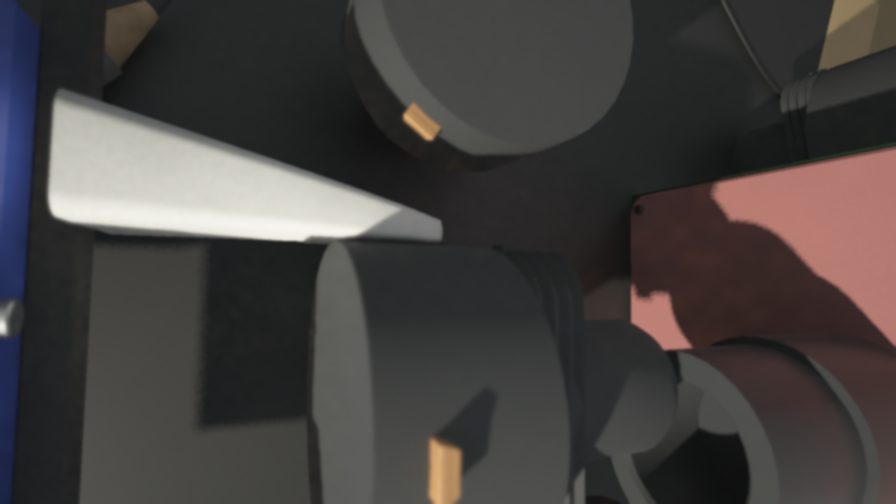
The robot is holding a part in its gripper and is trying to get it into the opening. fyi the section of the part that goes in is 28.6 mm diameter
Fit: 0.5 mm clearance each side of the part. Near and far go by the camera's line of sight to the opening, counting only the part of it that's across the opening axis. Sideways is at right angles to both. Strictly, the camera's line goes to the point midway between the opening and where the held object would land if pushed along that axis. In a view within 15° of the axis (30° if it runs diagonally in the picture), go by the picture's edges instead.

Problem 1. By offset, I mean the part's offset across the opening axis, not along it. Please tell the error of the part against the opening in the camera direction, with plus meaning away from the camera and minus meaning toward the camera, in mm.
+5.3 mm
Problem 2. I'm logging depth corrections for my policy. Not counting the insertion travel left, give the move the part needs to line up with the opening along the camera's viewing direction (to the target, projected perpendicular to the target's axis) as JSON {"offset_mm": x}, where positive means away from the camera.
{"offset_mm": -5.3}
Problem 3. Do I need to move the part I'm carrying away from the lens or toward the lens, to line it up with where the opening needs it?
I need to move it toward the lens.
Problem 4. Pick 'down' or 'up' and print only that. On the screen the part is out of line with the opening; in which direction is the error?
up
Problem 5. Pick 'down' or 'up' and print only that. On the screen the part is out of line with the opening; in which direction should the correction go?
down
